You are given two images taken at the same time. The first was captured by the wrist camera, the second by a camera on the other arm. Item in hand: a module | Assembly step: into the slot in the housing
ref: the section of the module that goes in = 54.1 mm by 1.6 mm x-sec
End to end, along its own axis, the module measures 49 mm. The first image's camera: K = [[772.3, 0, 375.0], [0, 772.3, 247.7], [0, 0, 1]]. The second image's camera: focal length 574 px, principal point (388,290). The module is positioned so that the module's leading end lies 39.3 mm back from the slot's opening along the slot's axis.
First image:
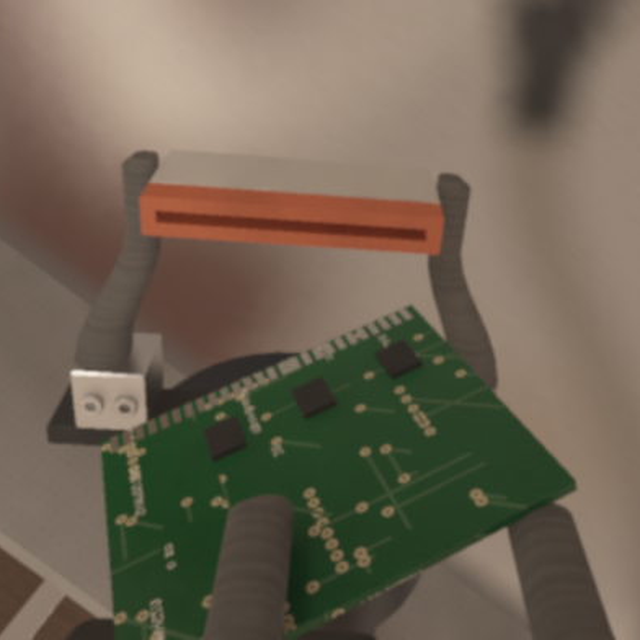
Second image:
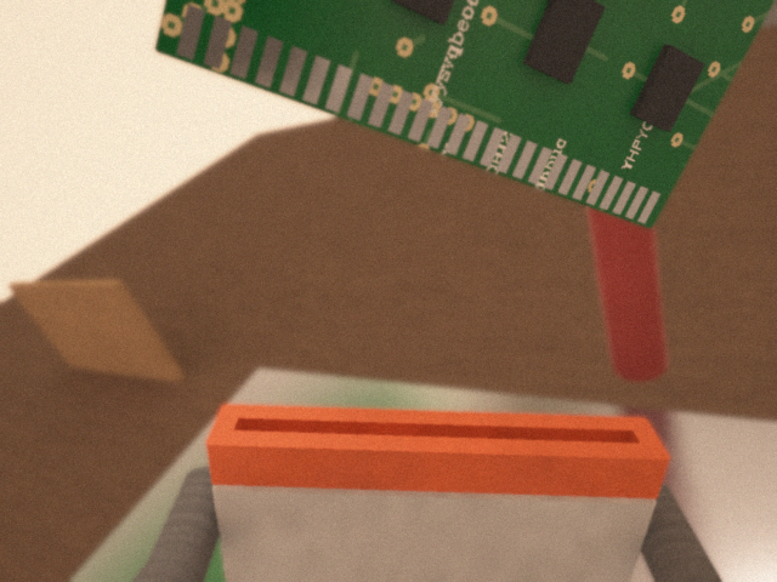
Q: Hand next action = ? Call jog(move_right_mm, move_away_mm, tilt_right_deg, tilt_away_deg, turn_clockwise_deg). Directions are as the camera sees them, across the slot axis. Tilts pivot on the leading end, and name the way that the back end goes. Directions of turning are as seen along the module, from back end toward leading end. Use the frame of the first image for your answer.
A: jog(0.6, -7.8, -18, 9, 20)
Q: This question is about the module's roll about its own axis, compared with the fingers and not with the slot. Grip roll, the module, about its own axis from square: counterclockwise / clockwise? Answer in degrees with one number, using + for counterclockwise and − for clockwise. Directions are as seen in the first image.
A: 18
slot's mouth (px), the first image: (292,226)
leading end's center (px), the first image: (264,373)
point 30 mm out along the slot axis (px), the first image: (279,304)
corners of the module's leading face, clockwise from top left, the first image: (104,439), (407,305), (409,313), (108,446)
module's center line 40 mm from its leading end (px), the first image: (341,541)
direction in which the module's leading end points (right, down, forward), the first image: [-0.35, -0.36, 0.87]
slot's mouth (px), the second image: (436,430)
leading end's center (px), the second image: (453,158)
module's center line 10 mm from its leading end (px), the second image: (496,52)
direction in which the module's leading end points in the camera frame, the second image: [-0.35, 0.88, 0.31]
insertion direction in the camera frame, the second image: [-0.03, 0.90, 0.44]
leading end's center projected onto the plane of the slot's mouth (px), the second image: (428,470)
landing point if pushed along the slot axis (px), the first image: (284,258)
